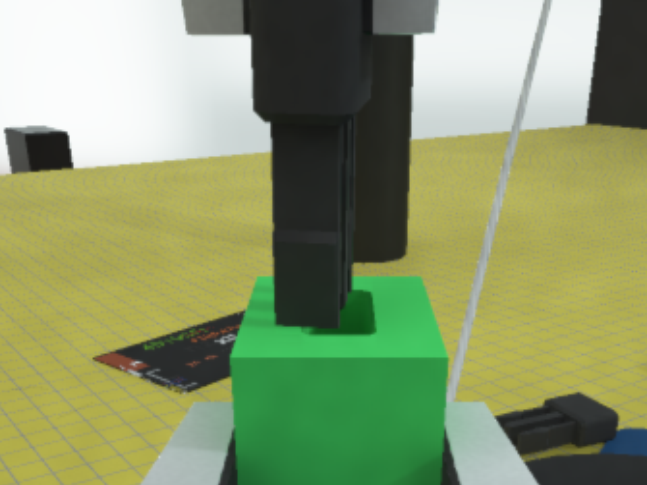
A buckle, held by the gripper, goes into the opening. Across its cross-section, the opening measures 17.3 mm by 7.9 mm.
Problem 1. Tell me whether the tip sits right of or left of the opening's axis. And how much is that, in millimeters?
Left, 2.7 mm
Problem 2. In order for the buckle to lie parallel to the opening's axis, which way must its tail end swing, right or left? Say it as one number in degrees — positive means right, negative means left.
-0.9
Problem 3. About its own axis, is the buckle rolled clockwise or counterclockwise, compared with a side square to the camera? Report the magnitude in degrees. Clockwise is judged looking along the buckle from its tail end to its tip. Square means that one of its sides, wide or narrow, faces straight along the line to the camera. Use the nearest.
Clockwise, 8.1°
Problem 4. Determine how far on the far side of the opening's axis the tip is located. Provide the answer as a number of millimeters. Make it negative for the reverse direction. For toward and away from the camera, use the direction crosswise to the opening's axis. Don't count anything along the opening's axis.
0.8
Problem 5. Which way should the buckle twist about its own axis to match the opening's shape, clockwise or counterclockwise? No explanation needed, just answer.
Counterclockwise
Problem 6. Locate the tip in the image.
(316, 306)
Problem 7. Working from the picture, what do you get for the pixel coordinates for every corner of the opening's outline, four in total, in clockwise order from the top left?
(307, 290), (371, 290), (377, 335), (301, 335)
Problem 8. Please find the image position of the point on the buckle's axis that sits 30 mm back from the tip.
(316, 7)
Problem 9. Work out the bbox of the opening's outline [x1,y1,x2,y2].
[301, 290, 377, 335]
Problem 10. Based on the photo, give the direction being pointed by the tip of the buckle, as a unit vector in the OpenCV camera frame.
[-0.02, 0.88, 0.48]
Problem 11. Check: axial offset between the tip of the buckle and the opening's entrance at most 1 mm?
Yes
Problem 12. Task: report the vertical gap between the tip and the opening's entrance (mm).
0.4 mm
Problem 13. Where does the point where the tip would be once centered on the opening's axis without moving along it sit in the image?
(339, 307)
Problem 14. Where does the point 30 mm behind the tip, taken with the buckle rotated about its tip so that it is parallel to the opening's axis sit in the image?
(312, 7)
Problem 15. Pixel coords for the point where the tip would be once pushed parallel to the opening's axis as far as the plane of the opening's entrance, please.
(316, 309)
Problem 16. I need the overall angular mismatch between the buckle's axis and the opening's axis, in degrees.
1.6°
